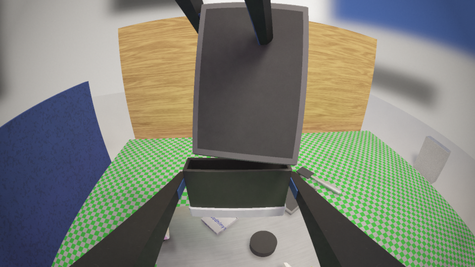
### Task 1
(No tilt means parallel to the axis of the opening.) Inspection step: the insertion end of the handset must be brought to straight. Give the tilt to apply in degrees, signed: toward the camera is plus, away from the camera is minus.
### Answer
-12°

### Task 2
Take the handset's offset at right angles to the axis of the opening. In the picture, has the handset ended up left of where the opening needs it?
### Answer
No

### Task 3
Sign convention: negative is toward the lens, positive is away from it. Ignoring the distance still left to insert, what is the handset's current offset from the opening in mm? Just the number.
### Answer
-12

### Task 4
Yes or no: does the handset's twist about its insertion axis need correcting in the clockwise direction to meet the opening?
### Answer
No

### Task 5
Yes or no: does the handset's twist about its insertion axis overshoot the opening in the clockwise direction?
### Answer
Yes

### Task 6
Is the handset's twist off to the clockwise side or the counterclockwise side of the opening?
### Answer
clockwise

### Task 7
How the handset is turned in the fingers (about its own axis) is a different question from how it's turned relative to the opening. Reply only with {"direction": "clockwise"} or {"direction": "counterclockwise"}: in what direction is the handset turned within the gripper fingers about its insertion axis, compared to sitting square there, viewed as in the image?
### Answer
{"direction": "counterclockwise"}

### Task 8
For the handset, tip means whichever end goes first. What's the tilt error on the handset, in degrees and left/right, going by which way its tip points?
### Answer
3° left

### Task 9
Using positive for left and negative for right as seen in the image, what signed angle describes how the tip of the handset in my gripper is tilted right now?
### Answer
3°

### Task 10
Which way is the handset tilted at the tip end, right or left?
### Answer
Left
